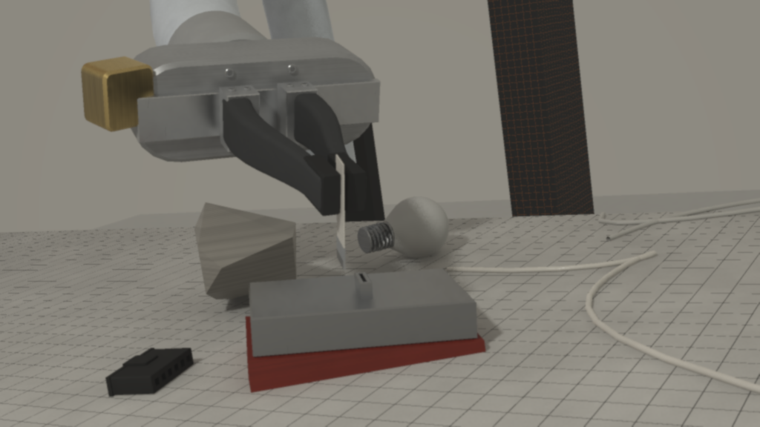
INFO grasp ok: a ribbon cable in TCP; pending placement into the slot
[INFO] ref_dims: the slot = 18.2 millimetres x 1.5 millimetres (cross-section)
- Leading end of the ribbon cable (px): (341,263)
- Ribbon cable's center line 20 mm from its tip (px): (340,219)
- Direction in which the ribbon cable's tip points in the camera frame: [0.00, 0.95, 0.30]
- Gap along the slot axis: 8 mm
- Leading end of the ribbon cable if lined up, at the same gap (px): (362,259)
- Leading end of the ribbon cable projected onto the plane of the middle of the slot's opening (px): (342,281)

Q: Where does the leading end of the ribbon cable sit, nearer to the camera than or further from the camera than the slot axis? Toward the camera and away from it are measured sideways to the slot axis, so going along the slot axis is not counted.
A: Nearer

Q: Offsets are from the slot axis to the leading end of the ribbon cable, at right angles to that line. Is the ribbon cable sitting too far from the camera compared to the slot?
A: No

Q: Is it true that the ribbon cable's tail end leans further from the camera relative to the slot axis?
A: No

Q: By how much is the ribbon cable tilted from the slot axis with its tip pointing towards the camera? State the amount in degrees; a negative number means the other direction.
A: -8.4

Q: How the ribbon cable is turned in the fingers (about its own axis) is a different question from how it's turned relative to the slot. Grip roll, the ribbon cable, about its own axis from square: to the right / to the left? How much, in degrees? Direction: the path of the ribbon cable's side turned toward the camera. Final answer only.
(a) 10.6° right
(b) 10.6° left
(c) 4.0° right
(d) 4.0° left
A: b

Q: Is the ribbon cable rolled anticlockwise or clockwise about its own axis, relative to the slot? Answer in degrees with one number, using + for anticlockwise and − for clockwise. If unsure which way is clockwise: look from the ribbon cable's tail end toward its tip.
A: 3.5

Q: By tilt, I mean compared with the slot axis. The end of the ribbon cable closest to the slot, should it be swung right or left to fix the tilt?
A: It should be swung right.

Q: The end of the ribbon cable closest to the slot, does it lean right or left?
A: It leans left.
